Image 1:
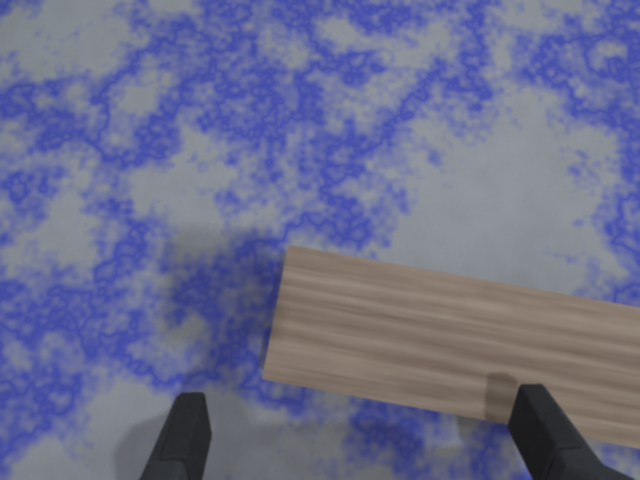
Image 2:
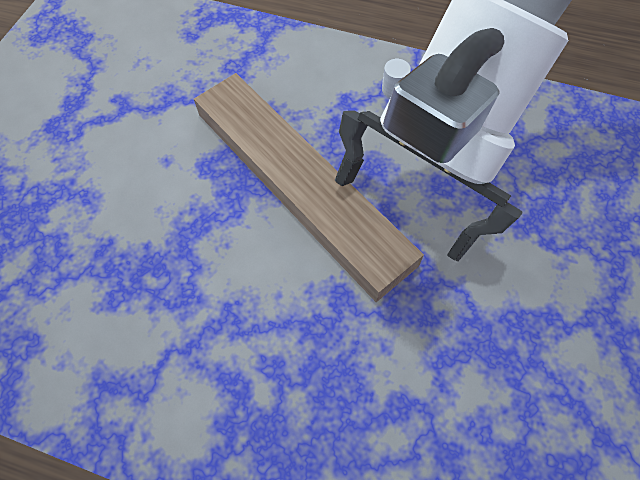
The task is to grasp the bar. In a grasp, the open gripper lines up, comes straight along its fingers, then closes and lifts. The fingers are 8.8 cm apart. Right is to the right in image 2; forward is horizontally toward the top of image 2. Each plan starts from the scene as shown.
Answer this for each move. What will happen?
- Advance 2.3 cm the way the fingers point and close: A finger hits the bar on the way in.
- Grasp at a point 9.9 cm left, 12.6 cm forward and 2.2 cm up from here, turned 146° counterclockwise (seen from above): The fingers miss it, and close on air.
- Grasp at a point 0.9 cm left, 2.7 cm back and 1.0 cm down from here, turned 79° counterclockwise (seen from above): It's held firmly, and lifts cleanly.
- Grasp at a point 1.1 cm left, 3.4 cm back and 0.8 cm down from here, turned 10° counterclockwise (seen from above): A finger hits the bar on the way in.
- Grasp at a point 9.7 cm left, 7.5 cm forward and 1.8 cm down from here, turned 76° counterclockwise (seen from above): It's held firmly, and lifts cleanly.
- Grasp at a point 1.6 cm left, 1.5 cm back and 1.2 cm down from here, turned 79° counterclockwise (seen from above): It's held firmly, and lifts cleanly.
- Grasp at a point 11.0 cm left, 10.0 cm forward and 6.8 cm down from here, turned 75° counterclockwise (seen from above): A finger hits the table on the way in.
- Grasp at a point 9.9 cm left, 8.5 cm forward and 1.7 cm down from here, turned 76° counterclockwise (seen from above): It's held firmly, and lifts cleanly.
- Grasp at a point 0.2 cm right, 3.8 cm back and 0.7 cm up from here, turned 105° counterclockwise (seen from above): The fingers miss it, and close on air.
